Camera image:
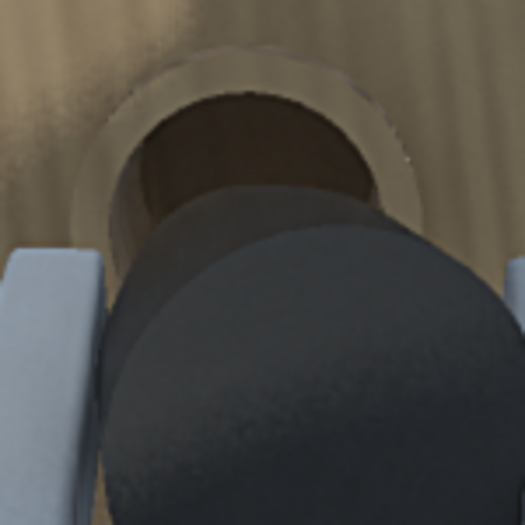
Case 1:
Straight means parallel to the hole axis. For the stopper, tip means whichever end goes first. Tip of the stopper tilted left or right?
Left
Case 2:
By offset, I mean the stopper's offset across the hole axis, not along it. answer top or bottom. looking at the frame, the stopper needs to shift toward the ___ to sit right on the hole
bottom
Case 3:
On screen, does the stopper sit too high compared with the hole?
Yes
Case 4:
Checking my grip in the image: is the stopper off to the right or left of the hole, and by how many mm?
Right, 1.2 mm
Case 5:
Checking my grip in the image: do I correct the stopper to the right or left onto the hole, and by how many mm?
Left, 1.2 mm
